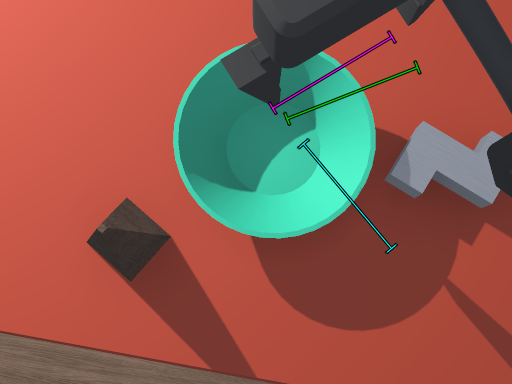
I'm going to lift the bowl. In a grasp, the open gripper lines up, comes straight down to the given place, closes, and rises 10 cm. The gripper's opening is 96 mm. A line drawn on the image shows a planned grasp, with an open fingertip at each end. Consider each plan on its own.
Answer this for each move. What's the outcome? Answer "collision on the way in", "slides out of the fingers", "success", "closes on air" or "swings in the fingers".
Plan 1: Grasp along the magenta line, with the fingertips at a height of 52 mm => closes on air
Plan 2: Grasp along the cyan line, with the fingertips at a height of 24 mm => swings in the fingers
